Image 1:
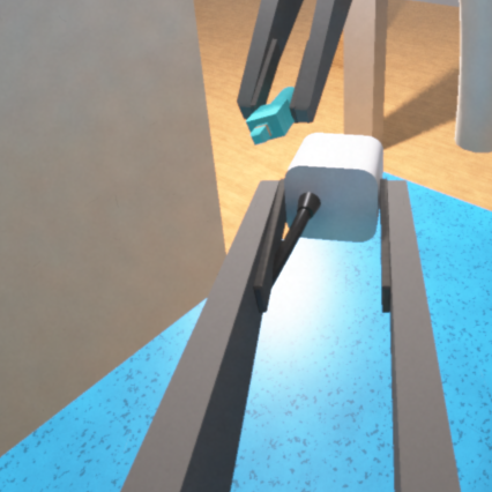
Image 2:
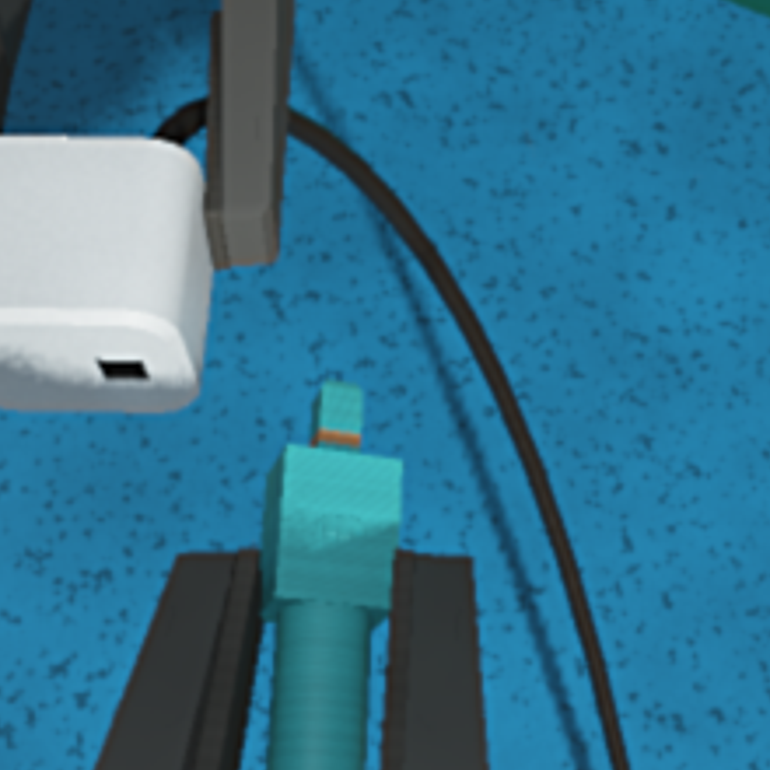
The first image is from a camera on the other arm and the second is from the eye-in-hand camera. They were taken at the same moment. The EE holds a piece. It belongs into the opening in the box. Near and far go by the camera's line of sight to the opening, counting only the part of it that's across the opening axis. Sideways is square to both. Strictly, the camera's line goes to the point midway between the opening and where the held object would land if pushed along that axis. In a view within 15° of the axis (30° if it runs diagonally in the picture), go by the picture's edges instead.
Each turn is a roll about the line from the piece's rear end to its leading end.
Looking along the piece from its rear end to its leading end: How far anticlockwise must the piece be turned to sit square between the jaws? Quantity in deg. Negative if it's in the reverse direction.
18.9
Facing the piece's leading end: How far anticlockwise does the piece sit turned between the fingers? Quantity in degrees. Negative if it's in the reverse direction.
18.9
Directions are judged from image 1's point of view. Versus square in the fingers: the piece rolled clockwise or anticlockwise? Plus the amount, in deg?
18.9° anticlockwise
